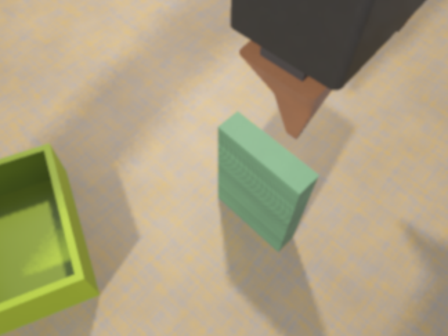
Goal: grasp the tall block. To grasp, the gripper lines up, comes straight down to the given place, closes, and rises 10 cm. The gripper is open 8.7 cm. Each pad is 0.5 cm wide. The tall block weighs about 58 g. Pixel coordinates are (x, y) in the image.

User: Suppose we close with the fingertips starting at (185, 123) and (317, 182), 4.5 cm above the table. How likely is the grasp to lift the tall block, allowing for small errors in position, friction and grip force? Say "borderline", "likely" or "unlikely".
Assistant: unlikely
